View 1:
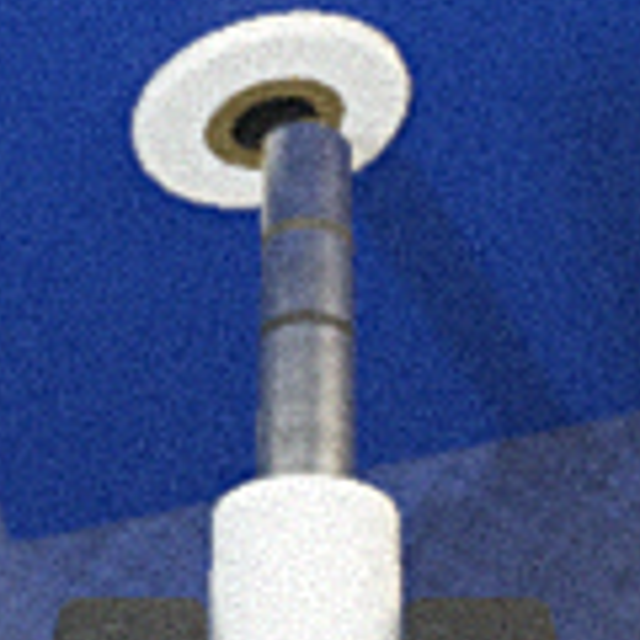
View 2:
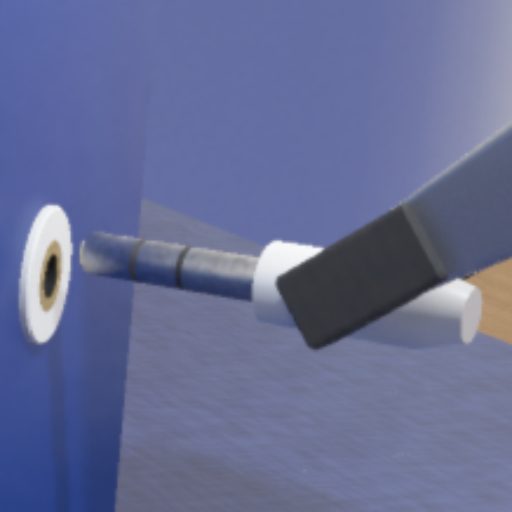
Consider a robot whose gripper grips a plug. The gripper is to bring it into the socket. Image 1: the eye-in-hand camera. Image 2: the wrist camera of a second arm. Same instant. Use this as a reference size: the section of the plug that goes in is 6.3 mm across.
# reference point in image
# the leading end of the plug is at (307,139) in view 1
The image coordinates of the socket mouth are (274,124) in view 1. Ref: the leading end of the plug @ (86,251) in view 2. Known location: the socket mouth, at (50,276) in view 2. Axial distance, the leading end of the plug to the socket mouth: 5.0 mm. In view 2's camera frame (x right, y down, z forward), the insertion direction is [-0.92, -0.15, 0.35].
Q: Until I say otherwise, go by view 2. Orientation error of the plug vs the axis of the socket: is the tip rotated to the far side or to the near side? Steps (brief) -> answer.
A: If it were straight, the plug would be seen about 74° from end-on
It's seen about 61° from end-on
Its rear end leans 74 - 61 = 13° to the near side, so its tip points to the far side
Answer: Far side
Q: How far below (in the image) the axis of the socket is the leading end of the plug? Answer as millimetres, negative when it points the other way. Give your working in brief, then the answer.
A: Tip at (86,251), socket at (50,276)
Gap along the axis ≈ 5.0 mm
Pushed straight in, it lands at (55,248)
Its miss has a component of 28.5 px toward the top of the picture
Scale that way ≈ 6.7 px/mm
Offset = 28.5 / 6.7 = 4.3 mm
Answer: -4.3
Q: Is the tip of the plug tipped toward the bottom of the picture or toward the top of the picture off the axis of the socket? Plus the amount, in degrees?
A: 2° up
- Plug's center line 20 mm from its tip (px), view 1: (306,381)
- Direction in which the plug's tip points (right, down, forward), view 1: [0.00, -0.85, 0.53]
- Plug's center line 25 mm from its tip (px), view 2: (238,277)
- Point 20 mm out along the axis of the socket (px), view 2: (180,293)
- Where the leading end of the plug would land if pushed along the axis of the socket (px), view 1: (291,86)
